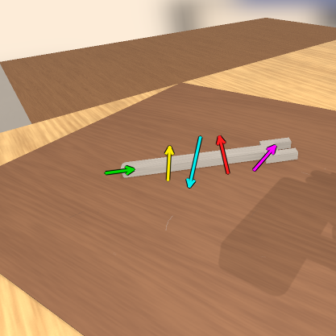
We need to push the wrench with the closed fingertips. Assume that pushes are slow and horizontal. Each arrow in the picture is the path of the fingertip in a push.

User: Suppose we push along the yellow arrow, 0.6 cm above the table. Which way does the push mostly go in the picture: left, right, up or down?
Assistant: up

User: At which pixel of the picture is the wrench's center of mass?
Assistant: (219, 157)

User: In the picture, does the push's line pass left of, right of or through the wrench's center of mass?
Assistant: Left of it

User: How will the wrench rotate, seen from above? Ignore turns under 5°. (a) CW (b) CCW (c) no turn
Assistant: a
